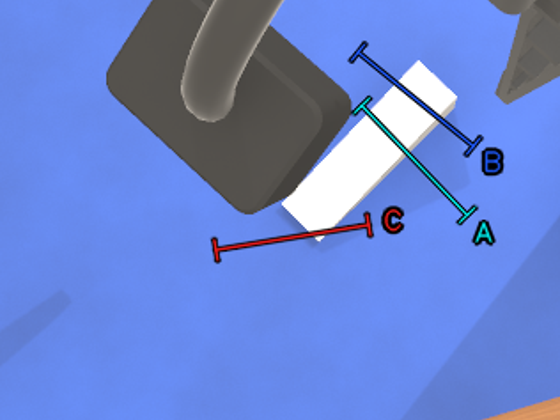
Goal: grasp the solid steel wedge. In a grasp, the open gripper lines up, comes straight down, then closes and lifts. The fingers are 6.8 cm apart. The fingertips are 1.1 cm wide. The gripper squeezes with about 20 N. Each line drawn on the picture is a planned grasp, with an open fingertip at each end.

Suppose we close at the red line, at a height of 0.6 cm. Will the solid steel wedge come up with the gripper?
No.
